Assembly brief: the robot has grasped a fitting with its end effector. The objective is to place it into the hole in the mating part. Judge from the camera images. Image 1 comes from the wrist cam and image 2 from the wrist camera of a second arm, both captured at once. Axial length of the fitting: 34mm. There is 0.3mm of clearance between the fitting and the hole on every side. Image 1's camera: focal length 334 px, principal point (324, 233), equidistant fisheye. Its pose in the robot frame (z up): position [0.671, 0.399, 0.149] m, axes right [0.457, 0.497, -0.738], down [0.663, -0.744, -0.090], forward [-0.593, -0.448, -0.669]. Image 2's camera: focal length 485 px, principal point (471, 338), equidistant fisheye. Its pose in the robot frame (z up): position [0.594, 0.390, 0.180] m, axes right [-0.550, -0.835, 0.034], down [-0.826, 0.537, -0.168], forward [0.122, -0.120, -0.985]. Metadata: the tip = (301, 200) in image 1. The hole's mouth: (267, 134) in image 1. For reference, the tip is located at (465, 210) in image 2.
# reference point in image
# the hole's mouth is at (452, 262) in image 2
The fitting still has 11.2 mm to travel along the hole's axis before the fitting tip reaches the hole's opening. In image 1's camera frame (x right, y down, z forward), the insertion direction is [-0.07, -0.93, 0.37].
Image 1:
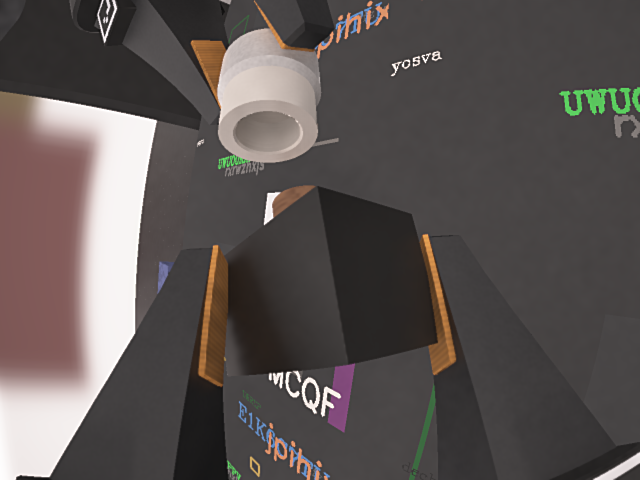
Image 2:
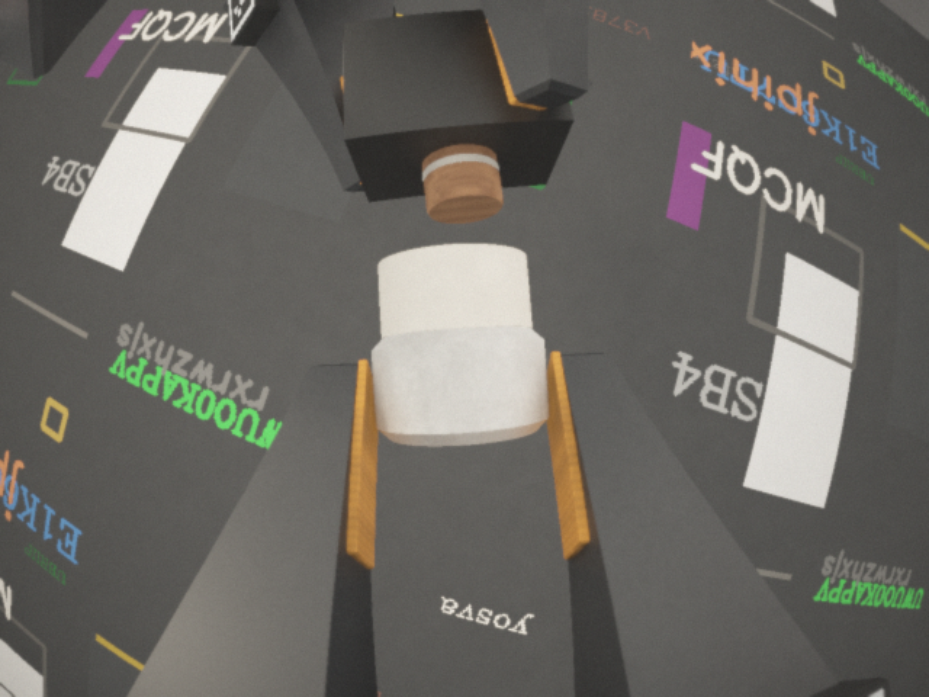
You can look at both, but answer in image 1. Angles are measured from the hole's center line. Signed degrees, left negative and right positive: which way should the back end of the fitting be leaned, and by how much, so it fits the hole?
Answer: -5°

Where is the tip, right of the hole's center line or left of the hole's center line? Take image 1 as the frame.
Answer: right

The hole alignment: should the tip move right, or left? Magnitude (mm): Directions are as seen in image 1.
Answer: left, 7 mm

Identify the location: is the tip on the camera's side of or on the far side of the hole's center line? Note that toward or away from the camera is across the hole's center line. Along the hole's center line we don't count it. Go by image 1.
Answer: far side

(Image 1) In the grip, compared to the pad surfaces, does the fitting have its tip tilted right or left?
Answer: left

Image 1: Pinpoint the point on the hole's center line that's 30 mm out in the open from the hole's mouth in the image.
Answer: (267, 276)

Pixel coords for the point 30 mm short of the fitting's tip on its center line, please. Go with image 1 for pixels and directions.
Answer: (324, 341)

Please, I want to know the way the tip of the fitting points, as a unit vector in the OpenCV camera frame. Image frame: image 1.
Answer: [-0.16, -0.92, 0.36]

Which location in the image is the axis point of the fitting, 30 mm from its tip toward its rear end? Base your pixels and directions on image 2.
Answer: (447, 71)

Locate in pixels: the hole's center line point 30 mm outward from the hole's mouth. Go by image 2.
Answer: (441, 82)

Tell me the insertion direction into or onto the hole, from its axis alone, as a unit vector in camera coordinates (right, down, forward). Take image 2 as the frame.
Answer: [0.07, 1.00, -0.05]

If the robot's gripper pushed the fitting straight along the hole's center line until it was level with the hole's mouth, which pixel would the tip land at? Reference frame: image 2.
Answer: (470, 275)

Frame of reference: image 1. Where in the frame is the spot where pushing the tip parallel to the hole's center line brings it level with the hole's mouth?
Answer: (299, 157)

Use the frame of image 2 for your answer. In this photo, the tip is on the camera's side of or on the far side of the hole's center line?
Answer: far side

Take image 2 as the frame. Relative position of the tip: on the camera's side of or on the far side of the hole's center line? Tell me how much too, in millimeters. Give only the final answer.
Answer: far side, 11 mm
